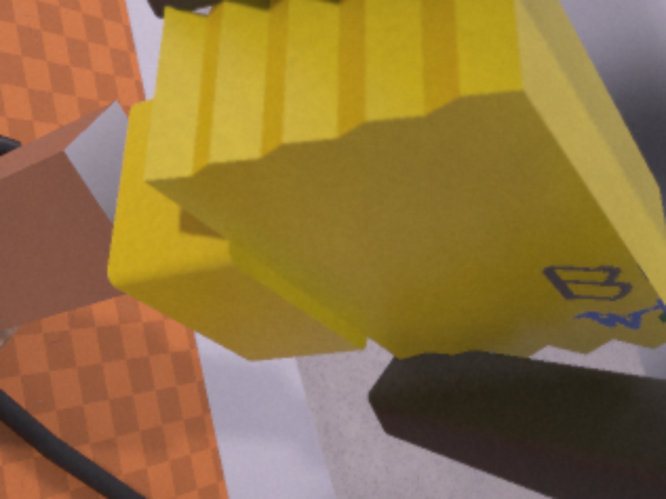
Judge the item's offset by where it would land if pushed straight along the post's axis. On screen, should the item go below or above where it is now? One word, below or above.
above
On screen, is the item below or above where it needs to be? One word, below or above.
below
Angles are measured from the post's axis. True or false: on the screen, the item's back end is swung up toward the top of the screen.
False
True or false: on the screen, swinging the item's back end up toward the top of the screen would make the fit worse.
False
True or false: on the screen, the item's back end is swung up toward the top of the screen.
False
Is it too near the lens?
Yes
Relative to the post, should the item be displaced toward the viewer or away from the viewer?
Away from the viewer
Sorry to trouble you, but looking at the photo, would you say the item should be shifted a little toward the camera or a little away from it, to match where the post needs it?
away
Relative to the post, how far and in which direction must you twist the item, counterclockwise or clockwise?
Twist it 34° clockwise.
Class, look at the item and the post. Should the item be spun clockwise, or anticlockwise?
clockwise
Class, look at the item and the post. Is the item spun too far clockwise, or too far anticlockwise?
anticlockwise
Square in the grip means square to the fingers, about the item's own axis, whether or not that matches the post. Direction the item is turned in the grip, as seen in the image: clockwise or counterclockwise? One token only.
counterclockwise
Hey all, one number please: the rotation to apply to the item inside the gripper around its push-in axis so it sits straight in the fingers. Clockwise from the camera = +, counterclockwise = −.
29°
